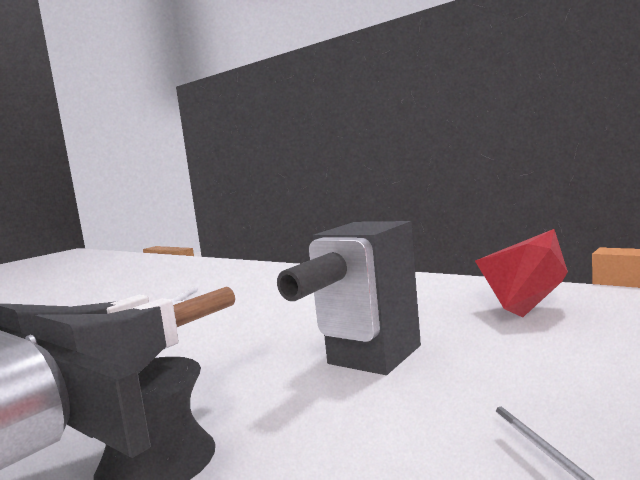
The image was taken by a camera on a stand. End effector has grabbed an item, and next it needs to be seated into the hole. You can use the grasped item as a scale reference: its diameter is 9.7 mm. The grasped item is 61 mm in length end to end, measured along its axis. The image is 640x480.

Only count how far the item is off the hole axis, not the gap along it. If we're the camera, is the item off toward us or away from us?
away from us
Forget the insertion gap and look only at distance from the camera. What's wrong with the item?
Too far from the camera.
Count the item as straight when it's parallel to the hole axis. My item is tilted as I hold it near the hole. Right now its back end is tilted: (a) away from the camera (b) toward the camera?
a
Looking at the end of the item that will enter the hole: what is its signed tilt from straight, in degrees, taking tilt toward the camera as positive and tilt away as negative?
2°
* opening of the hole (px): (288, 286)
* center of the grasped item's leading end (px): (228, 296)
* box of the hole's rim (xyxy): [279, 274, 298, 297]
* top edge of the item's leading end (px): (224, 286)
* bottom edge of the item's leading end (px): (231, 305)
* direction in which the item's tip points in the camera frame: [0.61, -0.19, 0.77]
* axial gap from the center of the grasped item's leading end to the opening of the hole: 3 mm
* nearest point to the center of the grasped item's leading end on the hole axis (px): (284, 287)
